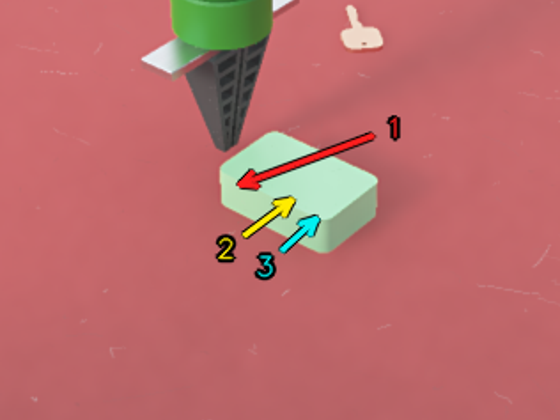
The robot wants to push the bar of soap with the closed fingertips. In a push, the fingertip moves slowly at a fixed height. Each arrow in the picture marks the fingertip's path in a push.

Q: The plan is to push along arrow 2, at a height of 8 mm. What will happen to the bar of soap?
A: It slides along with almost no turn.
